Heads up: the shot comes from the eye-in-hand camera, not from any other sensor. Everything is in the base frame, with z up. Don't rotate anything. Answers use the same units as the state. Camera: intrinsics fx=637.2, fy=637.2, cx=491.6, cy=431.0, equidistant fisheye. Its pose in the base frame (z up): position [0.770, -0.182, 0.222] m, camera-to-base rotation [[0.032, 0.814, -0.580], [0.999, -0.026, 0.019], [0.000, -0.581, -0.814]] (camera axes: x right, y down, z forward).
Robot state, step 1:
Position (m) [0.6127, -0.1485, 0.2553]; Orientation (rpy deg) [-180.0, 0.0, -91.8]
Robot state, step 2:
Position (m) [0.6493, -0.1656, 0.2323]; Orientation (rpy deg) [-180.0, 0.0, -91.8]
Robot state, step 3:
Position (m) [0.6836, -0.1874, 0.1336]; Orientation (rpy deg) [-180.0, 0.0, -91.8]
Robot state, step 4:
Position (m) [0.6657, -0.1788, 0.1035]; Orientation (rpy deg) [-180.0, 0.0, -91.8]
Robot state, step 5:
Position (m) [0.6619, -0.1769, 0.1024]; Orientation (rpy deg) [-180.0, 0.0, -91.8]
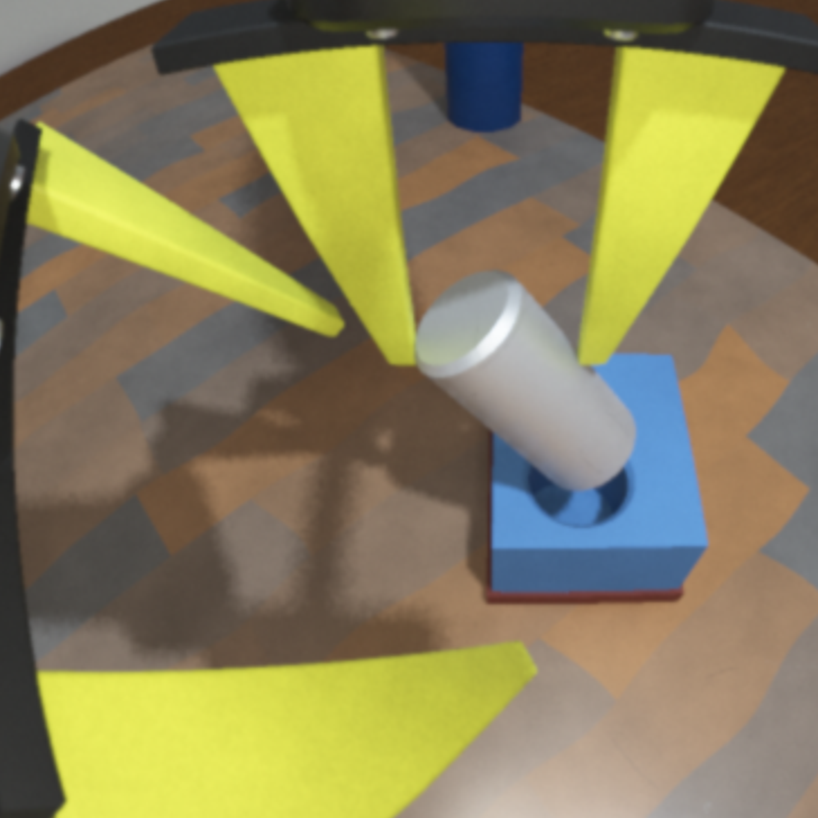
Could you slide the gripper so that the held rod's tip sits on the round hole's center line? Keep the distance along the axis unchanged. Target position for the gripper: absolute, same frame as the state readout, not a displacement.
[0.6622, -0.1787, 0.1024]
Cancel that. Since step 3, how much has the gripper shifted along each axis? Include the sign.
[-0.0217, 0.0105, -0.0312]
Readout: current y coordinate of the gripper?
-0.1769
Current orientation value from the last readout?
[-180.0, 0.0, -91.8]
